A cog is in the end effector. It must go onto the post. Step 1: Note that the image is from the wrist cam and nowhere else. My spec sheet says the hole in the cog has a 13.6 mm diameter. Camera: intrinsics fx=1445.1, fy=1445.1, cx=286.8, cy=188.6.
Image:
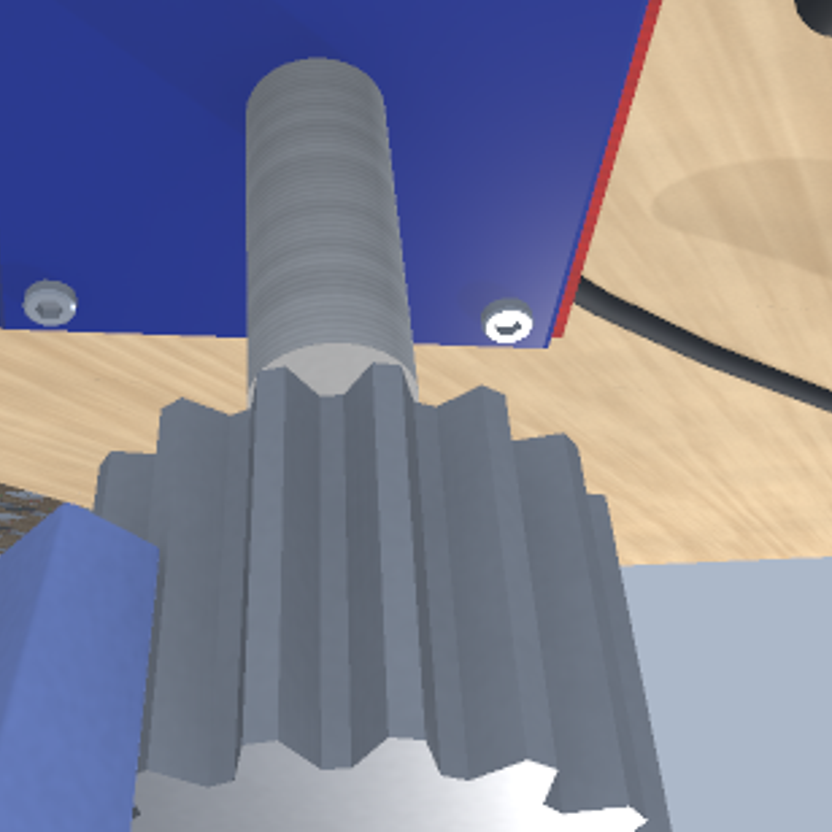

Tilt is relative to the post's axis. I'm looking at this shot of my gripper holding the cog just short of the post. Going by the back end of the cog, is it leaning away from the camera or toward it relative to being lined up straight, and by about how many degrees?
Toward the camera, 2°
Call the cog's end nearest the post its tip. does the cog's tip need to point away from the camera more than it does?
no
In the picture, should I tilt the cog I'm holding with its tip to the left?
Yes
